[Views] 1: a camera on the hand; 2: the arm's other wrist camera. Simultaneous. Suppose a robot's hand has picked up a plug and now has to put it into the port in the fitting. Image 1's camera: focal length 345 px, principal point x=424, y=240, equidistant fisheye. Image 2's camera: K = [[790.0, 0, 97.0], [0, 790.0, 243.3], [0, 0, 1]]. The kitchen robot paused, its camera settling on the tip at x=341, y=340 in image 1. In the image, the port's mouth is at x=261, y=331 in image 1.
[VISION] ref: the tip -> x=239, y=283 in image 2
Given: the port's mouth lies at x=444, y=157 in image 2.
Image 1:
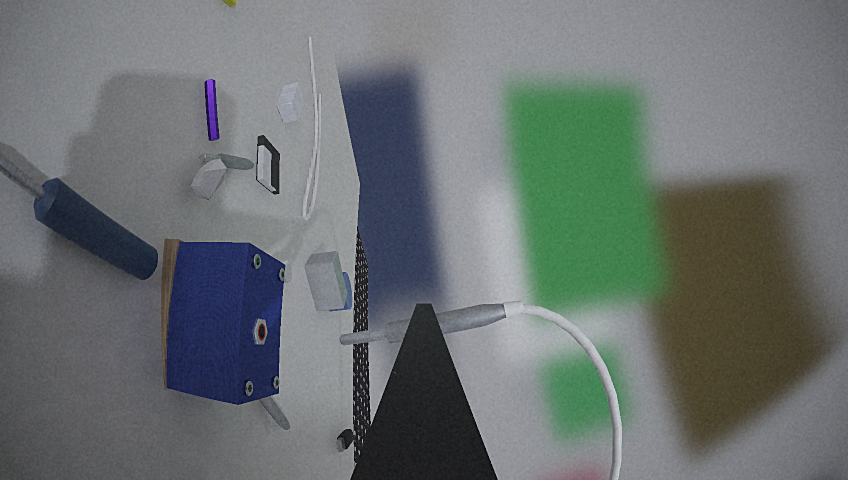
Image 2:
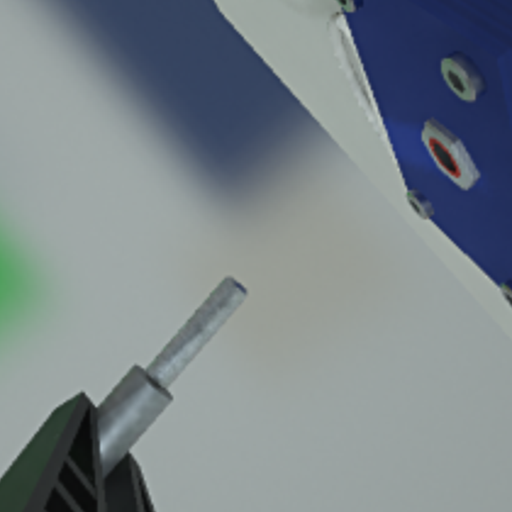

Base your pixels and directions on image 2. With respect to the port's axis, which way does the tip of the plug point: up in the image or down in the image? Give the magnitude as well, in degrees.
up, 16°

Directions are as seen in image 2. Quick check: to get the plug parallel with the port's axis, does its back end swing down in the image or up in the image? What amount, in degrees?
up, 16°
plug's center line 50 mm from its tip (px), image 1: x=484, y=314
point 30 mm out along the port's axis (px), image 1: x=337, y=337
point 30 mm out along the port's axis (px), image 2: x=251, y=282
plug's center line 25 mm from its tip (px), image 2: x=120, y=419
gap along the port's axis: 31.3 mm
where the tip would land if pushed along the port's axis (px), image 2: x=441, y=152
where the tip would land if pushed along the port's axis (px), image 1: x=262, y=334
